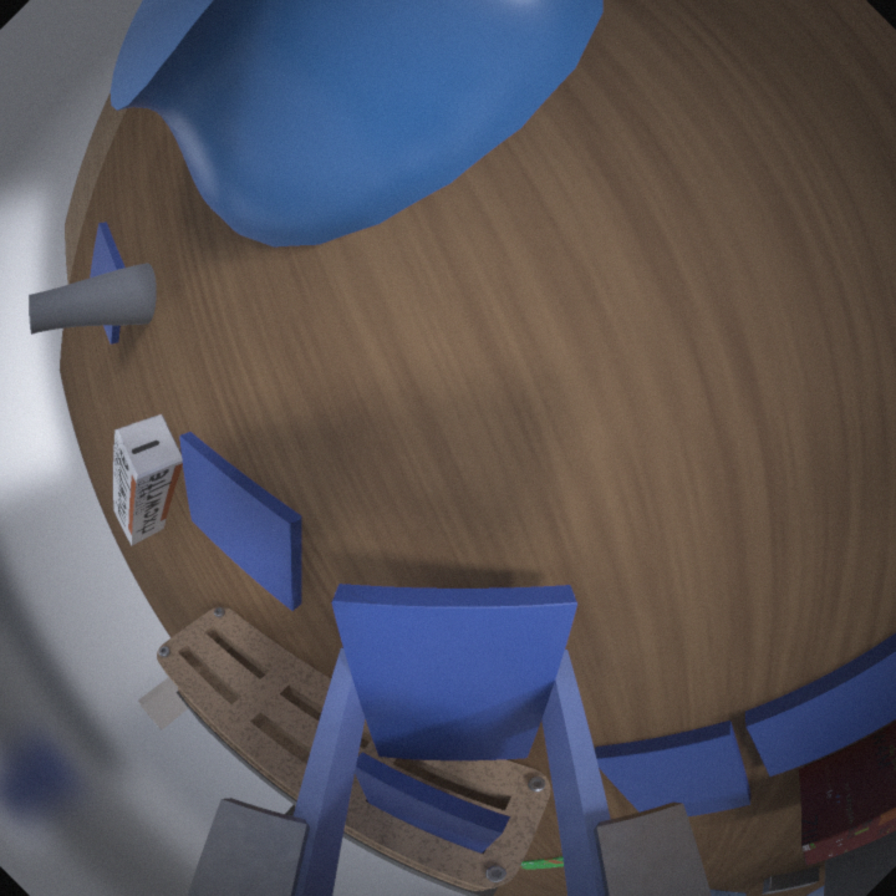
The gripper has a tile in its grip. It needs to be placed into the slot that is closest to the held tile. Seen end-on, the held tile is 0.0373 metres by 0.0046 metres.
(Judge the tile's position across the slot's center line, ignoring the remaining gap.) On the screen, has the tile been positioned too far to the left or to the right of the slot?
It has been positioned too far to the left.
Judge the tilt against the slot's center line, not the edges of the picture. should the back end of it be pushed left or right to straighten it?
right
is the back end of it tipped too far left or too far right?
left
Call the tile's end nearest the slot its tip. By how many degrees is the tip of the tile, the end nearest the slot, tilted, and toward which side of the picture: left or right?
3° to the right
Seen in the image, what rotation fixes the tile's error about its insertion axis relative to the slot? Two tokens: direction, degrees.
clockwise 25
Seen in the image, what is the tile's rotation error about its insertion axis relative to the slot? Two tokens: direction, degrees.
anticlockwise 25
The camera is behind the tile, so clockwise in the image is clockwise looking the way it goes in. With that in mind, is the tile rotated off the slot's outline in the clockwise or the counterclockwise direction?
It's rotated off in the counterclockwise direction.
